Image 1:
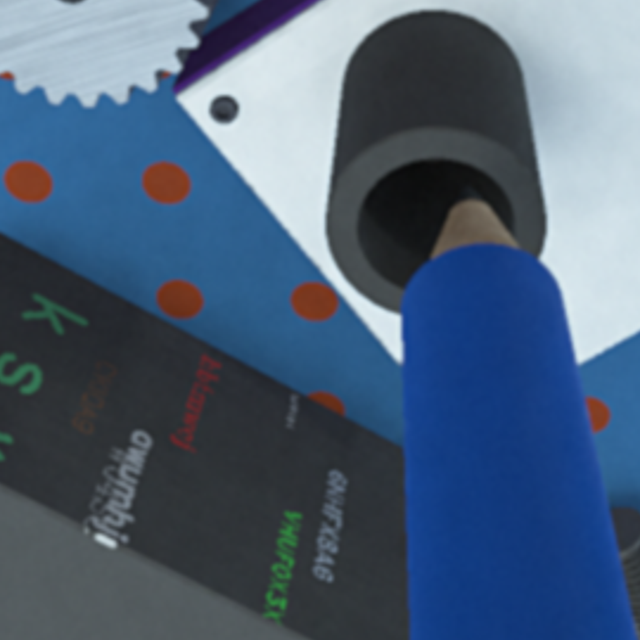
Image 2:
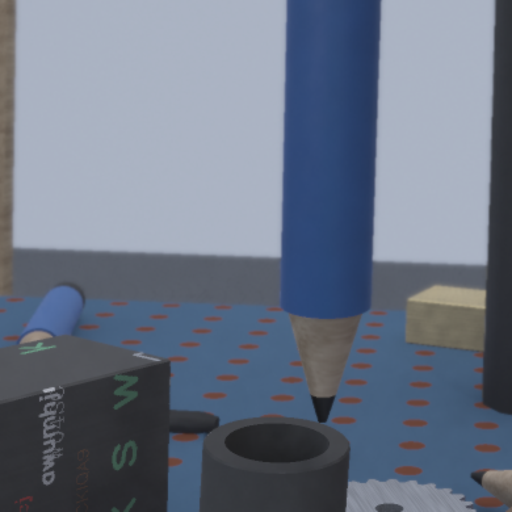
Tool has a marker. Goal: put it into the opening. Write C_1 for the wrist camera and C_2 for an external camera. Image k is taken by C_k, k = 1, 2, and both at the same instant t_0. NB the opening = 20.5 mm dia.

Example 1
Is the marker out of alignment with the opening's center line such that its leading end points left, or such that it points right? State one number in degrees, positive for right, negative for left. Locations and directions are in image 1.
-2
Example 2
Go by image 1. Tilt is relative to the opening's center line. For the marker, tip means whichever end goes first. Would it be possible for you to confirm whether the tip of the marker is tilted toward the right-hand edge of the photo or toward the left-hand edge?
It is tilted toward the left-hand edge.
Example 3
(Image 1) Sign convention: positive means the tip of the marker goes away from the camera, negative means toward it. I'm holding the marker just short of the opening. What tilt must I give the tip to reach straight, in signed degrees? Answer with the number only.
2
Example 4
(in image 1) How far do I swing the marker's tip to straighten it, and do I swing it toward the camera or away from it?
2°, away from the camera
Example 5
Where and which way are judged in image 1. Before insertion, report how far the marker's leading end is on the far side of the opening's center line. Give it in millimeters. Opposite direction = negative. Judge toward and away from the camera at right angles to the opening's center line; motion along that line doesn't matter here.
-8.9
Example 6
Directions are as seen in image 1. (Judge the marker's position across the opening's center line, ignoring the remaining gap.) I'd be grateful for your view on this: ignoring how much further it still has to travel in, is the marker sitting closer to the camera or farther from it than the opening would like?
closer
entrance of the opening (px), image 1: [436, 228]
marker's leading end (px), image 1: [467, 192]
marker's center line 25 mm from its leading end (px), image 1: [483, 321]
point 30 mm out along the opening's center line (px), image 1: [439, 378]
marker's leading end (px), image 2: [322, 421]
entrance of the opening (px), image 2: [277, 442]
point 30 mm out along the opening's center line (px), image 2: [286, 294]
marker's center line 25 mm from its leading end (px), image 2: [325, 296]
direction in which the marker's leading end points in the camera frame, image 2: [-0.05, 0.99, 0.16]
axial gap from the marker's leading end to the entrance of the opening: 6.5 mm
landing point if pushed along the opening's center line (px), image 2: [320, 453]
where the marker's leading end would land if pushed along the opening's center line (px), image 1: [466, 166]
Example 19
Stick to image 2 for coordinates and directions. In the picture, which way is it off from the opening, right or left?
right
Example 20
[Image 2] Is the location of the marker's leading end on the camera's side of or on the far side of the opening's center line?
camera's side
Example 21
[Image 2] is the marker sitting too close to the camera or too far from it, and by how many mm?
too close to the camera, 4.9 mm
